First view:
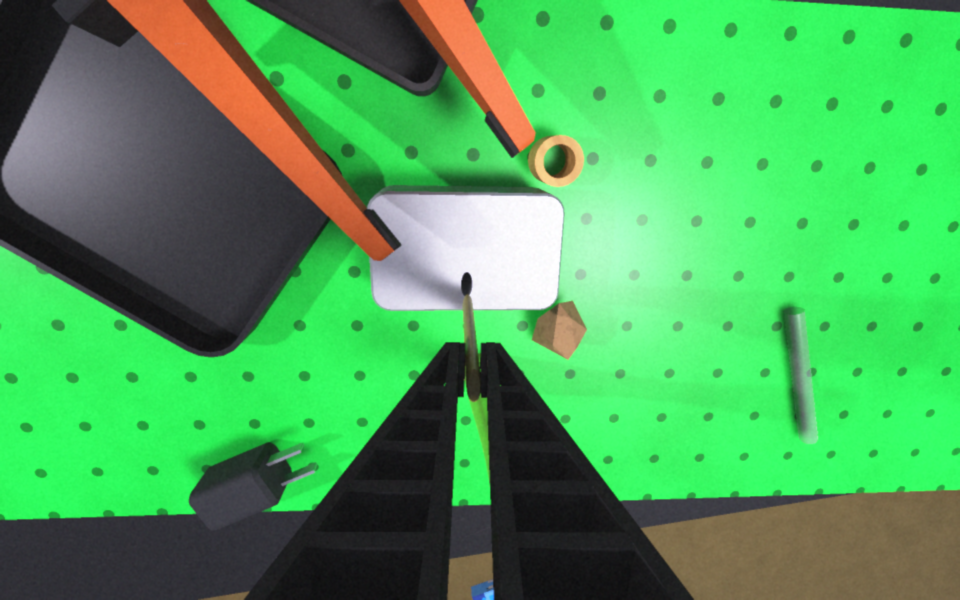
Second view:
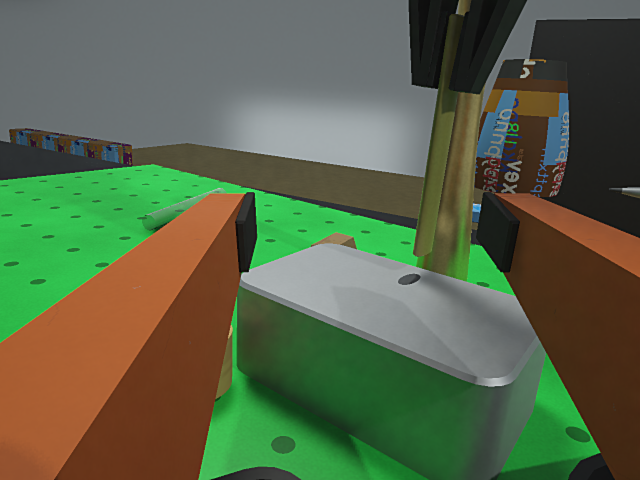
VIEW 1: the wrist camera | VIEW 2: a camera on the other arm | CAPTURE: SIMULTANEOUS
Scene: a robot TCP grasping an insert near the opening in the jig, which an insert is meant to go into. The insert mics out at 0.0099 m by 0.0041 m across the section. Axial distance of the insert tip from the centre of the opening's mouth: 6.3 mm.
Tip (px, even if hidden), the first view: (467, 305)
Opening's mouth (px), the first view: (466, 284)
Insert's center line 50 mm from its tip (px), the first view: (472, 362)
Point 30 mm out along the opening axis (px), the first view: (471, 309)
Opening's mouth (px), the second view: (409, 279)
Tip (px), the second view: (422, 252)
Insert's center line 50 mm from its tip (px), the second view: (450, 76)
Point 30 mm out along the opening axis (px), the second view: (422, 176)
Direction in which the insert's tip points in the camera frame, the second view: [-0.08, 0.95, 0.31]
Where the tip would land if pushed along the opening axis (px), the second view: (419, 272)
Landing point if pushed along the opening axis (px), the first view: (466, 300)

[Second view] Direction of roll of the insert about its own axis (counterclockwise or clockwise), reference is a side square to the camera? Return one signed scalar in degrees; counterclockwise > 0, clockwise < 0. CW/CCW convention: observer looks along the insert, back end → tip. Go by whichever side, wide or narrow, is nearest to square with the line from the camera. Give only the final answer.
-22

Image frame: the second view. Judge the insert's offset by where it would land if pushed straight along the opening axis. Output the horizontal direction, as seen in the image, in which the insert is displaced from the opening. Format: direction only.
right

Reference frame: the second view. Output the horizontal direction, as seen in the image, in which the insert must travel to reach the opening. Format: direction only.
left

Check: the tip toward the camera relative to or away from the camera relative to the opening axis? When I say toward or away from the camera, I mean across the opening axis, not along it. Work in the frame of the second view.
Away

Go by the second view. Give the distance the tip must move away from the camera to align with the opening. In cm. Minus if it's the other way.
-0.64

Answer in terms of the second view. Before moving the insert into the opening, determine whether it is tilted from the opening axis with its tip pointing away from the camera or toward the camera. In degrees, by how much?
Away, 1°

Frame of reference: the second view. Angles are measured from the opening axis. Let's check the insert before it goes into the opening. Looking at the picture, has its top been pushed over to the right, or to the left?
Right
